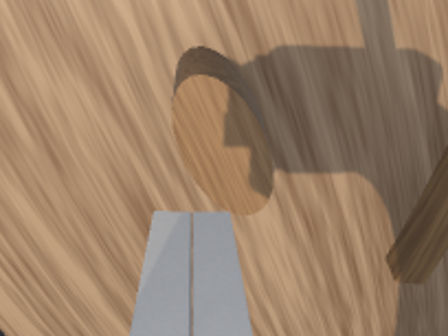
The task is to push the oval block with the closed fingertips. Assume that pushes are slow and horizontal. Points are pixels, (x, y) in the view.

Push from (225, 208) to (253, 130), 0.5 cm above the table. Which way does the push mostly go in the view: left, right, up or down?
up

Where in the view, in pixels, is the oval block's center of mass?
(222, 131)

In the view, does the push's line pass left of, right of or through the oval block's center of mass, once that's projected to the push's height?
Right of it

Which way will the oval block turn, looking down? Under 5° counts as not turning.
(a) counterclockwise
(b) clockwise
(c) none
a
